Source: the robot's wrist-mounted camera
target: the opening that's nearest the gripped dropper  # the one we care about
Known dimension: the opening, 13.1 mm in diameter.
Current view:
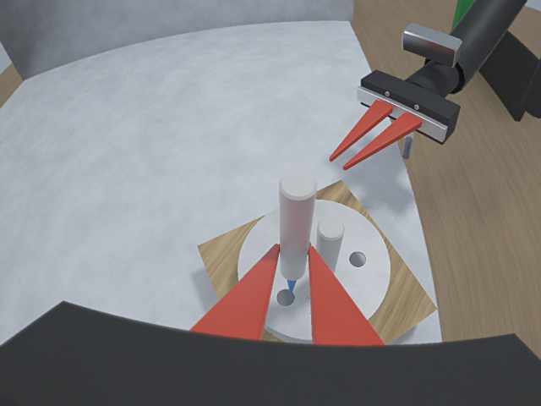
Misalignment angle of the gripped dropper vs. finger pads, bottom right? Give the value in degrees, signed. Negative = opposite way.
0

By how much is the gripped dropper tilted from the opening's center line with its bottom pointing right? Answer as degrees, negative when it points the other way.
-4

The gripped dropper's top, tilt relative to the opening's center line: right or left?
right

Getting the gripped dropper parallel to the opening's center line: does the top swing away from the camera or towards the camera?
towards

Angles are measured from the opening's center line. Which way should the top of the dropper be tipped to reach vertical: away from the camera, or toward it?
toward
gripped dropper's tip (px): (290, 292)
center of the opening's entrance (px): (285, 297)
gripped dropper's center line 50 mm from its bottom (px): (293, 258)
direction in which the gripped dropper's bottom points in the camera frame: [0.03, 0.61, 0.79]
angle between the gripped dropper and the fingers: 48°
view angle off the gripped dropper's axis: 21°
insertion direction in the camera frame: [0.10, 0.57, 0.82]
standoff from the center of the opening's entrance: 10.8 mm
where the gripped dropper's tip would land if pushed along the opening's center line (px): (291, 296)
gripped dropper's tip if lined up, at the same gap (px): (284, 292)
